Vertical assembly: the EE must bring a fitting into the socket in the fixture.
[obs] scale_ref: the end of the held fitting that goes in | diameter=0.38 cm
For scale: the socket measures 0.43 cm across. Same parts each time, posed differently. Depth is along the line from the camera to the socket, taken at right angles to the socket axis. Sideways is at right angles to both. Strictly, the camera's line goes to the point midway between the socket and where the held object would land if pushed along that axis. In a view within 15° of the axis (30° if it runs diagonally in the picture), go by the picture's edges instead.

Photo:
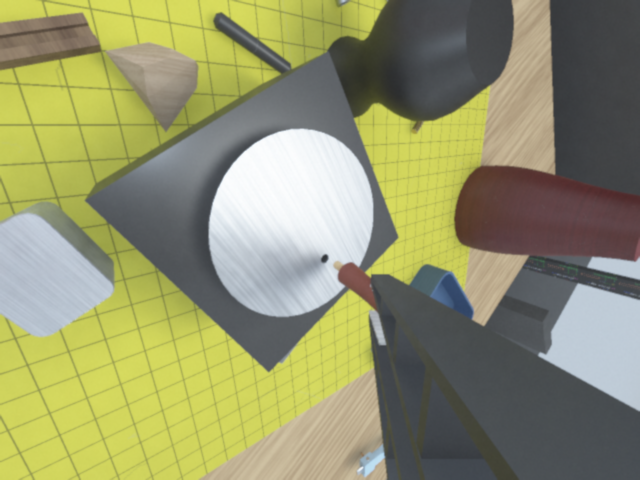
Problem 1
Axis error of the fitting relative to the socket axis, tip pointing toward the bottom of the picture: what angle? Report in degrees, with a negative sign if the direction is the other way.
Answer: -9
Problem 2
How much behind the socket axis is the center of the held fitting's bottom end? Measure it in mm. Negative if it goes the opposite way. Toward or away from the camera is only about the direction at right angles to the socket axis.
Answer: +2.1
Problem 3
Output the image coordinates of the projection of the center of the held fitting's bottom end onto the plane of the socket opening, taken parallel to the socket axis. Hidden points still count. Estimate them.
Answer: x=328, y=260
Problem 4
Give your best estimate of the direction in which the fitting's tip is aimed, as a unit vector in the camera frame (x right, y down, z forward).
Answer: [-0.51, -0.37, 0.77]
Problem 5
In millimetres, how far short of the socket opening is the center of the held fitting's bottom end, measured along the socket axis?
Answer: 6.2 mm

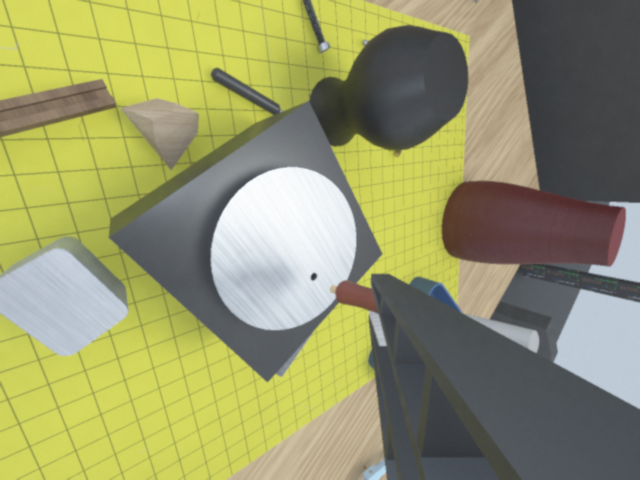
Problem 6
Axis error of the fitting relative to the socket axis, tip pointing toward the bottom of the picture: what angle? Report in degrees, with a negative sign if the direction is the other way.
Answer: +7
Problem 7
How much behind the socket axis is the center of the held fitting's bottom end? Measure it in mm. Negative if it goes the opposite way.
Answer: -3.4
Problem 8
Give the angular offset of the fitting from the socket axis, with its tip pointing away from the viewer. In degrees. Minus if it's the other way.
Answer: +5
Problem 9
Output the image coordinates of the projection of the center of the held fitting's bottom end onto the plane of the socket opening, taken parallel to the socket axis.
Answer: x=308, y=276
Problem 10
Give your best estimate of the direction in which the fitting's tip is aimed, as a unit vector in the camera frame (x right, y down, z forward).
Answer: [-0.57, -0.02, 0.82]
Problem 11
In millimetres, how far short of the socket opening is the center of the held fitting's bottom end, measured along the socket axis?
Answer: 20.4 mm

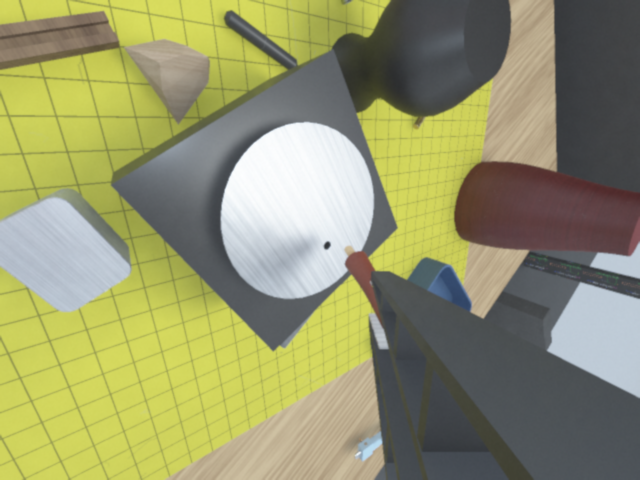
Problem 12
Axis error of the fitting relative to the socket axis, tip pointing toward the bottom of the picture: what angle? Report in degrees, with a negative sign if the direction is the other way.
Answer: -24
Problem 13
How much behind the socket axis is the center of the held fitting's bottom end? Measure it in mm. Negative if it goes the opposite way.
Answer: -1.5
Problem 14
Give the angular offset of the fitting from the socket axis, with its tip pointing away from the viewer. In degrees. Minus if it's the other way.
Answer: +3
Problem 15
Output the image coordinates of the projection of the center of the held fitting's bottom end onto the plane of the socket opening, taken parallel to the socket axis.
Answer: x=327, y=239
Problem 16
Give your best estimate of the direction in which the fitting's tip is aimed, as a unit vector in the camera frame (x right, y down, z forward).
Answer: [-0.33, -0.58, 0.75]
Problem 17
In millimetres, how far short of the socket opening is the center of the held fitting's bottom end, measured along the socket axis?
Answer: 15.5 mm

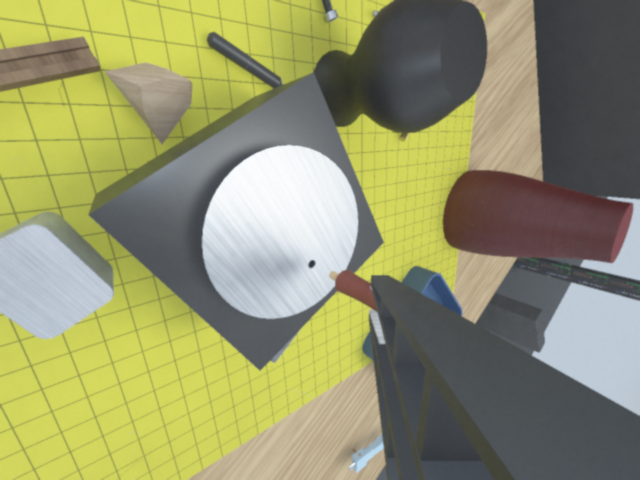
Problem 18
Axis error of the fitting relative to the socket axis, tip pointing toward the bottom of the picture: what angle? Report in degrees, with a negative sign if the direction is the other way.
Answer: 0
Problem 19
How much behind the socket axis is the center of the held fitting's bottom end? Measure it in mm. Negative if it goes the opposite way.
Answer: 0.0
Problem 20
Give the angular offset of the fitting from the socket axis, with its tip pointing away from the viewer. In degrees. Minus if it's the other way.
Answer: 0
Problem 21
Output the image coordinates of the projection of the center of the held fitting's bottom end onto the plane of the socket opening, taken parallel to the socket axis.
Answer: x=312, y=264
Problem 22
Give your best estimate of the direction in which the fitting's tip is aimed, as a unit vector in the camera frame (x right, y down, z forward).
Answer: [-0.58, -0.23, 0.78]
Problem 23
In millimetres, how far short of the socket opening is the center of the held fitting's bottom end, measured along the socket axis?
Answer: 15.9 mm

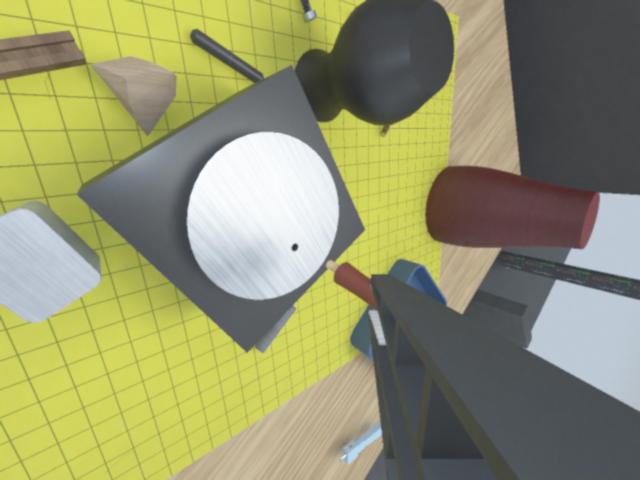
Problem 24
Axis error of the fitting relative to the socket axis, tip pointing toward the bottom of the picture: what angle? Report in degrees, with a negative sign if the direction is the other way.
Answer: -9
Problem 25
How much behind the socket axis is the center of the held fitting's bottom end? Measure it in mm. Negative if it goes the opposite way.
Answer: -0.4
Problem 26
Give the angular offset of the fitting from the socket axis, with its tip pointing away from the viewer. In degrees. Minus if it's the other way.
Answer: -8
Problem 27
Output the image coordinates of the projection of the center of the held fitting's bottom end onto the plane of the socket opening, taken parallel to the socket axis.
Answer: x=293, y=249
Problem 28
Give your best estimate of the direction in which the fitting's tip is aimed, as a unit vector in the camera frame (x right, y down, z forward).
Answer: [-0.63, -0.39, 0.67]
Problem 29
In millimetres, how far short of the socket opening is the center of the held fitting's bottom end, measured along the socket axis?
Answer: 28.5 mm

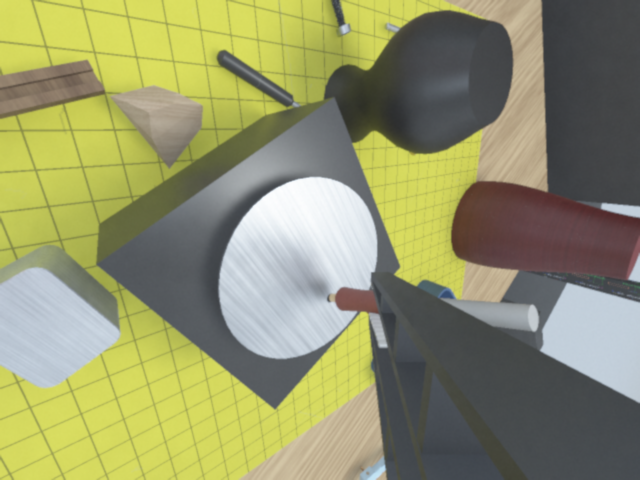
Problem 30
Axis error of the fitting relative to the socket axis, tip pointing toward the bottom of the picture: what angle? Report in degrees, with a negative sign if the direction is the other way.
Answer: +15
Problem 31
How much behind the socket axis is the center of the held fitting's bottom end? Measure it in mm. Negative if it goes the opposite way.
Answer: -2.1
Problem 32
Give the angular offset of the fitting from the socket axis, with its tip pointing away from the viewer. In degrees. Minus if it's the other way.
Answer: +12
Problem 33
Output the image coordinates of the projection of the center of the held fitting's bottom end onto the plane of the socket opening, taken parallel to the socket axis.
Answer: x=328, y=295
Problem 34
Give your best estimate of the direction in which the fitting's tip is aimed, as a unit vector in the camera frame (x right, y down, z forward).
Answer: [-0.58, 0.10, 0.81]
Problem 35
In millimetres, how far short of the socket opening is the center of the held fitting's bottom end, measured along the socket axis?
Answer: 2.7 mm

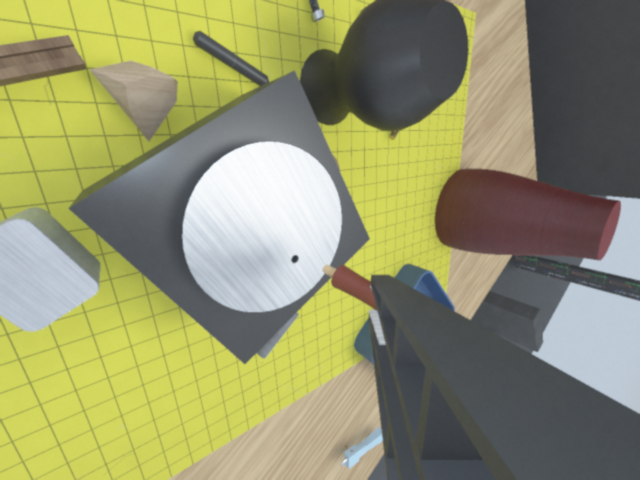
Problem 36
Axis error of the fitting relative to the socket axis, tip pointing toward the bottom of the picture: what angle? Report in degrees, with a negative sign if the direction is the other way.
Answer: -1
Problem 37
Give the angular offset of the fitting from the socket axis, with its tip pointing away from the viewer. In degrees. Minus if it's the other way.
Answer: -12
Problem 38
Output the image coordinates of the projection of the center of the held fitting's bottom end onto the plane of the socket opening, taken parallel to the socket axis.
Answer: x=296, y=253
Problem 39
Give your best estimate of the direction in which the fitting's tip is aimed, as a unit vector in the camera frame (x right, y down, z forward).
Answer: [-0.70, -0.33, 0.63]
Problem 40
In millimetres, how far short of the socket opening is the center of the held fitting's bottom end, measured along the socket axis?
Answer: 23.9 mm

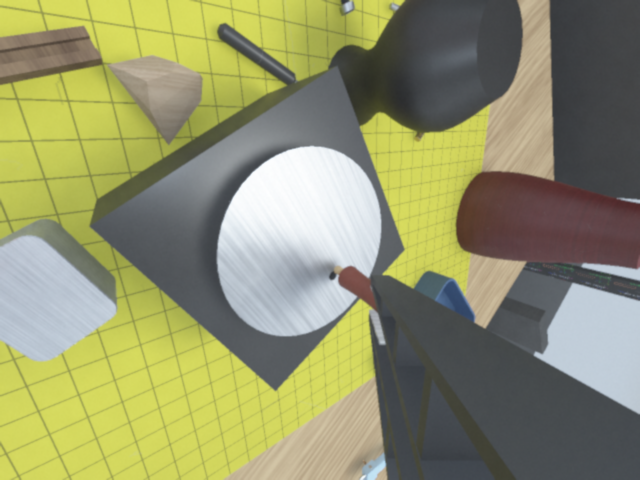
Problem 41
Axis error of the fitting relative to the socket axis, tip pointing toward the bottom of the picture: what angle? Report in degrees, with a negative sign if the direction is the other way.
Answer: -6
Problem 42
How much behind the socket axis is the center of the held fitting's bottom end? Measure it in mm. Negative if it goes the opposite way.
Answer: +0.2
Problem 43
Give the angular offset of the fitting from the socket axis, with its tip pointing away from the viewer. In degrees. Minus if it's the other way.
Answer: +3
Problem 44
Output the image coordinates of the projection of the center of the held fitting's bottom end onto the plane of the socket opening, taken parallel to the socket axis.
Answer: x=336, y=268
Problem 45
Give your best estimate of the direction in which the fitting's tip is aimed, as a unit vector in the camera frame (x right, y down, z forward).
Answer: [-0.49, -0.30, 0.82]
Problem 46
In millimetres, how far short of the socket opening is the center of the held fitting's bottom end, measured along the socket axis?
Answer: 0.4 mm
